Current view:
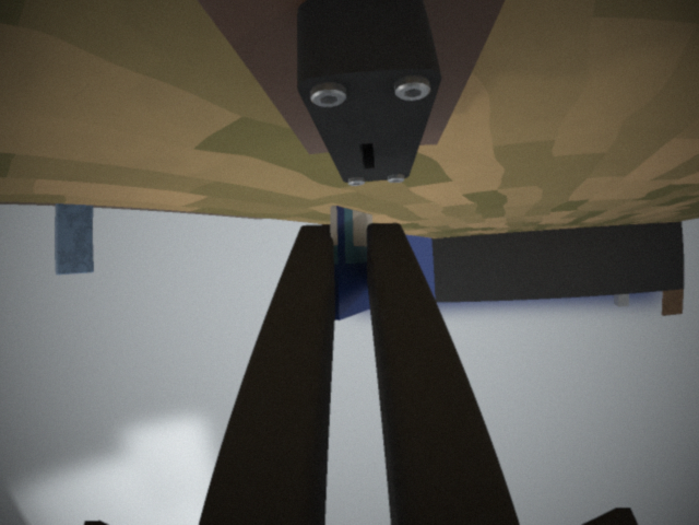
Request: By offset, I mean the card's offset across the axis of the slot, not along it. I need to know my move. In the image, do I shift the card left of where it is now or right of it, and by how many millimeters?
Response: Right of it, 6 mm

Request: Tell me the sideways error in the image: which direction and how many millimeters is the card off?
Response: Left, 6 mm

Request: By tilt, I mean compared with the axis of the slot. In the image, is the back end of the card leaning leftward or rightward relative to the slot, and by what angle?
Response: Leftward, 2.5°

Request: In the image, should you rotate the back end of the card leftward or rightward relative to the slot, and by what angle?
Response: Rightward, 2.5°
